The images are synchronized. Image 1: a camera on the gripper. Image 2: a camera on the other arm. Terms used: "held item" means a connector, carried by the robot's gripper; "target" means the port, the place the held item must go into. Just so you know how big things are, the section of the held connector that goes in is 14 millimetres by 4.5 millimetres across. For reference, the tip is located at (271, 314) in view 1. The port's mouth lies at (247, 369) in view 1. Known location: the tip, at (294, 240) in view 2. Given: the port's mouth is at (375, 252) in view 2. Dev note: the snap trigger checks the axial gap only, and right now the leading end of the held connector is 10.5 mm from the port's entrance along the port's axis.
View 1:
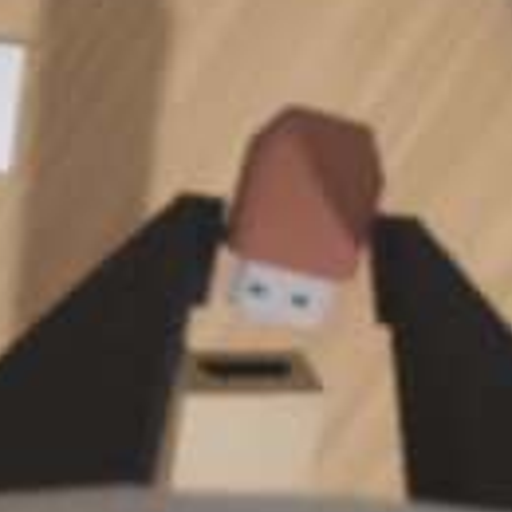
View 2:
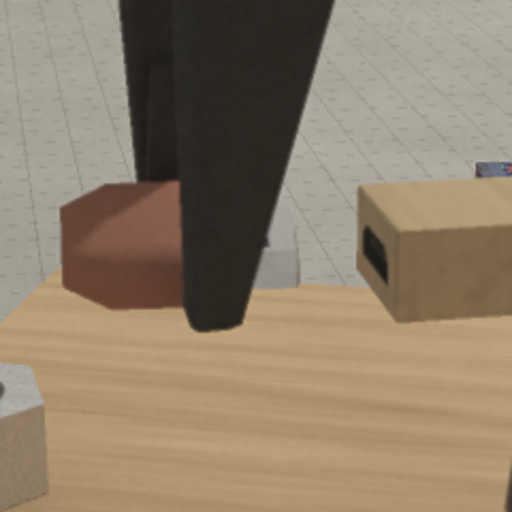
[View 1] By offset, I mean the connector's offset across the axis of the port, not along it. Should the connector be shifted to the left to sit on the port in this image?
Yes
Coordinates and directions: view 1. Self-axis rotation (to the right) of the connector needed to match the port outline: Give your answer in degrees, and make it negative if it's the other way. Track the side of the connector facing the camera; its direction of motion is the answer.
20
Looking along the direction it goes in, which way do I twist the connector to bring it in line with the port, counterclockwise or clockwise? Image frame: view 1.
Twist it 20° counterclockwise.
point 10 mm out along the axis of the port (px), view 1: (258, 311)
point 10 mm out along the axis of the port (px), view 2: (299, 256)
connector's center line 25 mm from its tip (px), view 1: (319, 152)
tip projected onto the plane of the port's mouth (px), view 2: (372, 236)
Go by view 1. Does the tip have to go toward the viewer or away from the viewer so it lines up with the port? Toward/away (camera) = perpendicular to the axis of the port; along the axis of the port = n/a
away
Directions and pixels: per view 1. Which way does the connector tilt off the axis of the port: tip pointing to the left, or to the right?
left
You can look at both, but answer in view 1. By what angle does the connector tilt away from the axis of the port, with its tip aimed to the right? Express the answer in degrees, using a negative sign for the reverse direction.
-5
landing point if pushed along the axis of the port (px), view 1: (259, 376)
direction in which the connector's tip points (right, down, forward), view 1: [-0.29, 0.91, 0.31]
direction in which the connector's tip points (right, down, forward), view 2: [0.99, -0.04, 0.14]
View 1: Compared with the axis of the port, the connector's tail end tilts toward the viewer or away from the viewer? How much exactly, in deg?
away, 2 degrees
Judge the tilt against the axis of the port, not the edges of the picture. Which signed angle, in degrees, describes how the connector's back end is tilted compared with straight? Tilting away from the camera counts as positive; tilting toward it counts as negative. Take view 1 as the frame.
+2°
